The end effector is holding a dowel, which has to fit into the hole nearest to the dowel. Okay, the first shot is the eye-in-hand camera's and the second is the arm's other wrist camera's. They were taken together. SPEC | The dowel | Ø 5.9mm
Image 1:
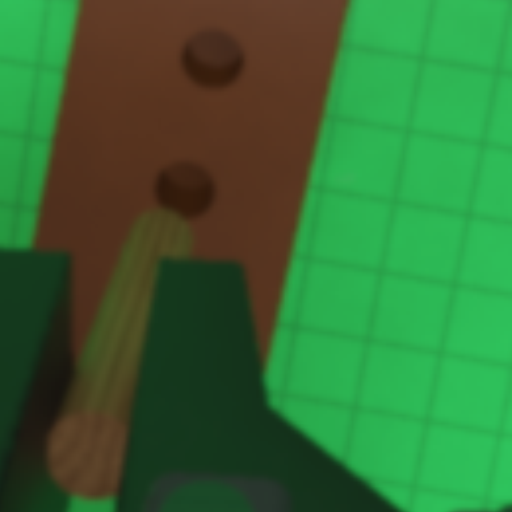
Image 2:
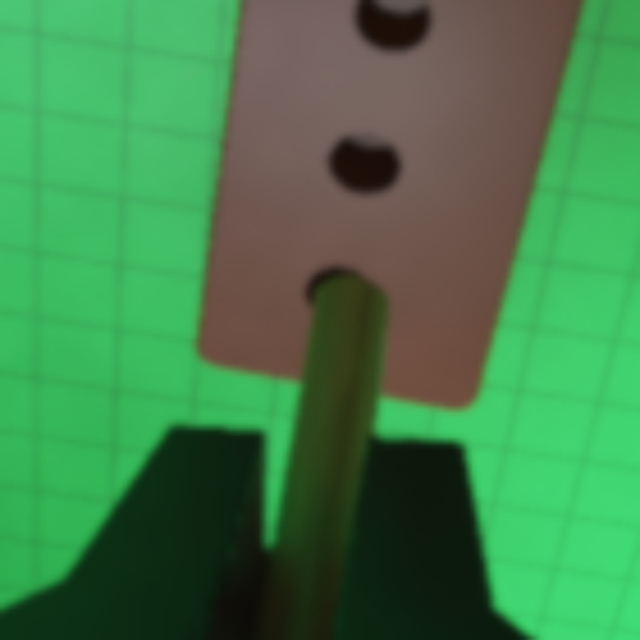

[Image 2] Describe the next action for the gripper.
Swing the dowel's back end 2° left and 2° to the near side, pivoting on its tip. Move the dowel 1.3 mm left and 2.1 mm to the near side. Then guide it straight in.

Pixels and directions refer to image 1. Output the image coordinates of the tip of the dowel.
[161, 239]

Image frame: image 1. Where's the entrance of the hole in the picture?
[184, 190]

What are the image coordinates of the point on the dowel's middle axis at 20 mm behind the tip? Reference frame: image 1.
[123, 358]

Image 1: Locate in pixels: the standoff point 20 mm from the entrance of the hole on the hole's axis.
[164, 287]

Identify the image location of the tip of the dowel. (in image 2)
[352, 304]

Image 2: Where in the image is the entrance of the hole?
[364, 164]

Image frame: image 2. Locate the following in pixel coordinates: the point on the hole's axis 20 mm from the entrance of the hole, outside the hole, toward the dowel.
[332, 317]

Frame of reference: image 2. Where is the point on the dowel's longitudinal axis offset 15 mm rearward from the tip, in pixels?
[329, 462]

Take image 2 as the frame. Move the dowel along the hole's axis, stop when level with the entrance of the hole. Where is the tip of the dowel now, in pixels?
[374, 186]

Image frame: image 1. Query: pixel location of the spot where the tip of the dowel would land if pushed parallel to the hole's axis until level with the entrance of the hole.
[177, 169]

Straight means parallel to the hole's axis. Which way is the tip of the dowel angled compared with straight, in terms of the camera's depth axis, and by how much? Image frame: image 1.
Away from the camera, 2°

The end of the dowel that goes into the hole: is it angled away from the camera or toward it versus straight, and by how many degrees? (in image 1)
Away from the camera, 2°
